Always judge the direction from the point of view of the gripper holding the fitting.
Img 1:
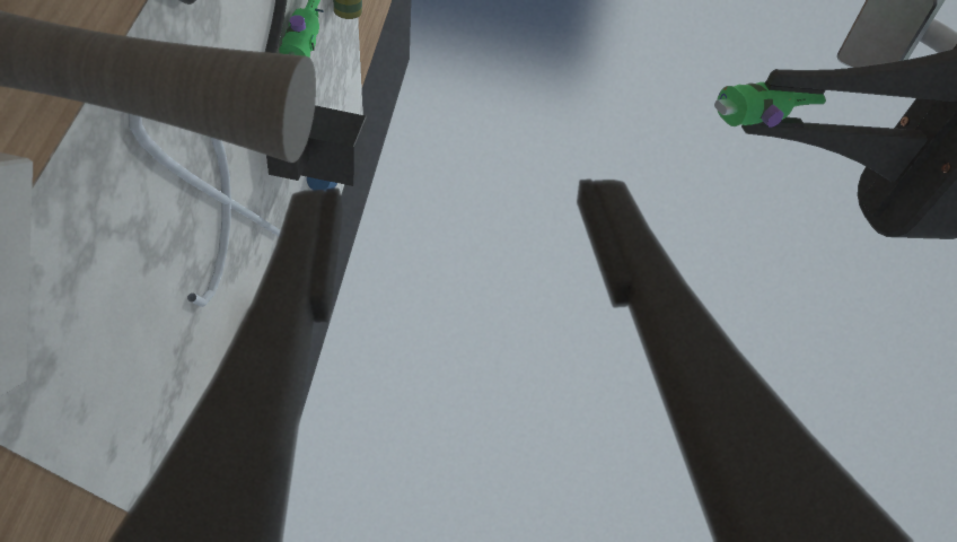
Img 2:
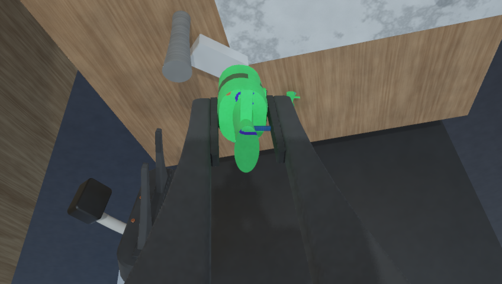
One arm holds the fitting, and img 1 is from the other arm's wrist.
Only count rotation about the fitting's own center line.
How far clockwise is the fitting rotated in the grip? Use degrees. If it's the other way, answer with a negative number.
3
